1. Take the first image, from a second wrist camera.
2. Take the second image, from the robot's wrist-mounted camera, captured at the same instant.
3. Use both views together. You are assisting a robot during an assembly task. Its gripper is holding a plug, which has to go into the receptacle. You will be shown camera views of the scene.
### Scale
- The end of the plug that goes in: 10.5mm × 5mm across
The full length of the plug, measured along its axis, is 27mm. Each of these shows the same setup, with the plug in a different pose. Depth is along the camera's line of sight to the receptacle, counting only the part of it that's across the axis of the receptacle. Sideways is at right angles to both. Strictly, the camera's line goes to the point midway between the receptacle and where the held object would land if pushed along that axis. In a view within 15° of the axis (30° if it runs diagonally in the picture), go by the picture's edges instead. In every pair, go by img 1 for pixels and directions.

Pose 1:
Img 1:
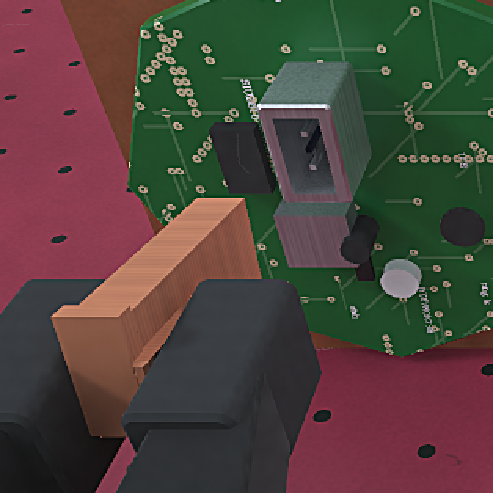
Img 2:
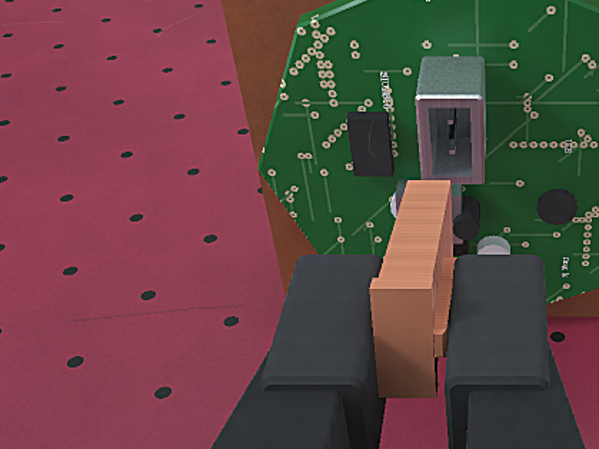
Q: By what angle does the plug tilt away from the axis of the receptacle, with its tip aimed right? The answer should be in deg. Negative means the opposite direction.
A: 7

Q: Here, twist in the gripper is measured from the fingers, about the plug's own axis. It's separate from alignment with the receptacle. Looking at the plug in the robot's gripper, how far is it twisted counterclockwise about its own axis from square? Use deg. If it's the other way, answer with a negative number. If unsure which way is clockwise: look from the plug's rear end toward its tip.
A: 0

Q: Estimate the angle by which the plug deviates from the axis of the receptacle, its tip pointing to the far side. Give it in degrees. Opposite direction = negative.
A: 9

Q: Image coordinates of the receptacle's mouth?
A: (305, 157)

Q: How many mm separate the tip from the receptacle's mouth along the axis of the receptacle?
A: 22.5 mm

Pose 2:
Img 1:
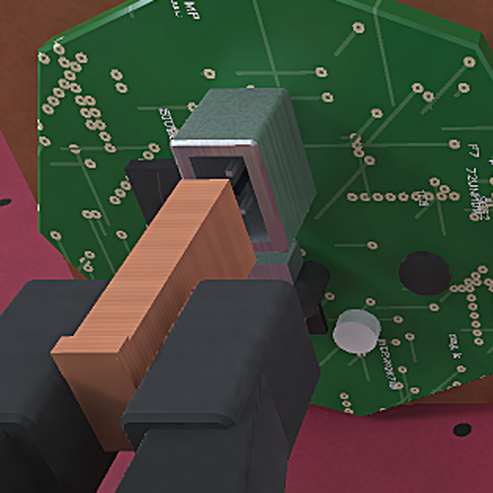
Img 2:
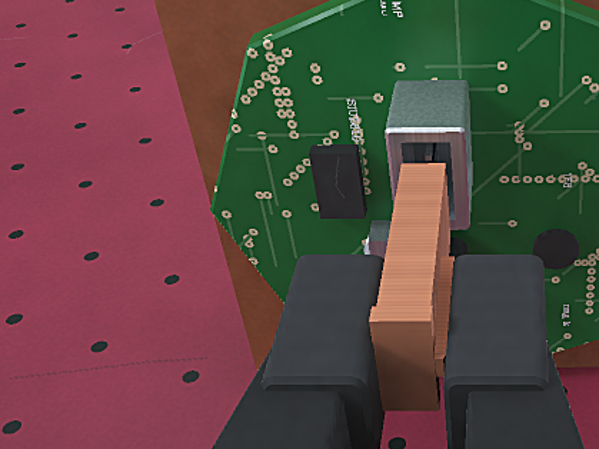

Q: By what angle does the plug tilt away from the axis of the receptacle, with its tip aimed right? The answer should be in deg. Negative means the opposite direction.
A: 0

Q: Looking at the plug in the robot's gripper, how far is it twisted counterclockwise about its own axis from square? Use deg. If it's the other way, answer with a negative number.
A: 1

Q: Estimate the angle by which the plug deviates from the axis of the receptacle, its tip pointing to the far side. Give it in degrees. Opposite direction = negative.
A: 0

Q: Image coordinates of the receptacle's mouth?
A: (231, 200)

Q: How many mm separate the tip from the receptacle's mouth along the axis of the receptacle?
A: 3.3 mm

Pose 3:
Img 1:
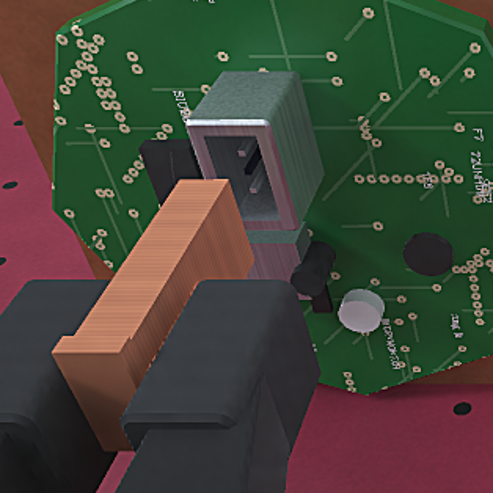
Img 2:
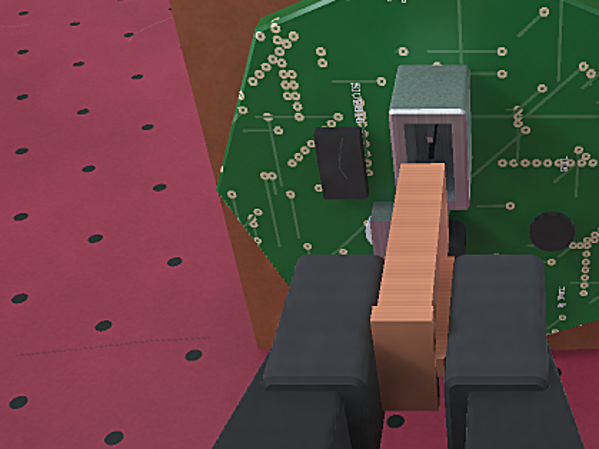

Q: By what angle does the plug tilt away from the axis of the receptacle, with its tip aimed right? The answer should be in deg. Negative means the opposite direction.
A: 0

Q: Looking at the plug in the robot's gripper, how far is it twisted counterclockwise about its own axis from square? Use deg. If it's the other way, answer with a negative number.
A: 0

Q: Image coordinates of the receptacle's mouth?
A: (243, 179)

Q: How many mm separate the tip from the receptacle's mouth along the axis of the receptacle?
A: 7.9 mm
